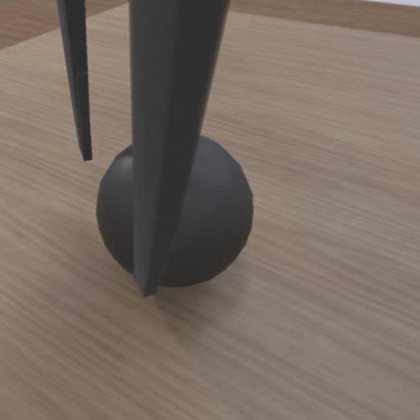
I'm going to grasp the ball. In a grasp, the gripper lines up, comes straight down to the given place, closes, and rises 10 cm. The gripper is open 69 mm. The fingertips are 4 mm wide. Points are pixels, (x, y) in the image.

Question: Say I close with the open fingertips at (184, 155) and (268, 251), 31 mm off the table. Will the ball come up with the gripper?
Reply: No
